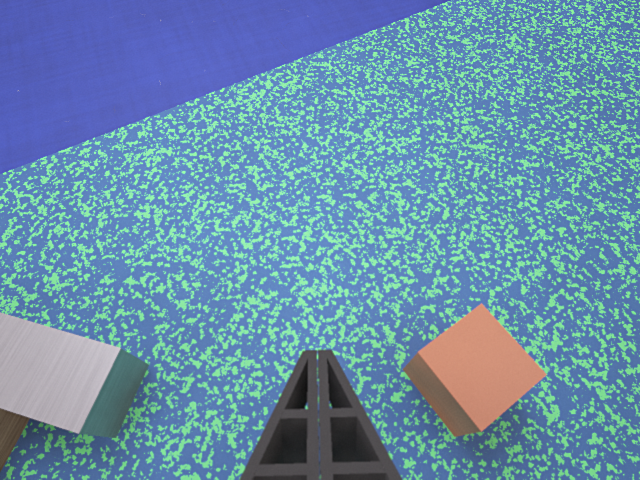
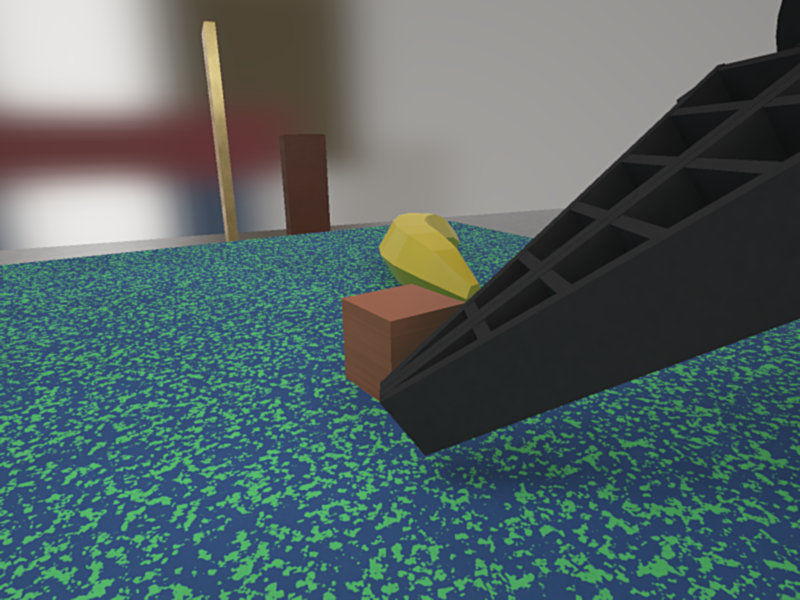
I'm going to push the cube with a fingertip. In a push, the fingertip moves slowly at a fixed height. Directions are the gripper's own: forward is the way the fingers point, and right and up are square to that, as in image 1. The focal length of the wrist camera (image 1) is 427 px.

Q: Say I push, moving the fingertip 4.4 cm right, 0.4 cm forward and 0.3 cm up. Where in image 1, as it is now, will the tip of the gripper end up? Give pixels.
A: (456, 348)

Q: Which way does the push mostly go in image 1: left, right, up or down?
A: right

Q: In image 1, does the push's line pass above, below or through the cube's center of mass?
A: Above it

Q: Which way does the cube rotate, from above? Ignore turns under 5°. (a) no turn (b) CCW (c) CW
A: c

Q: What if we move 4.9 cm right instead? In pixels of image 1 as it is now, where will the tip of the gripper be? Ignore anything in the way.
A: (475, 365)
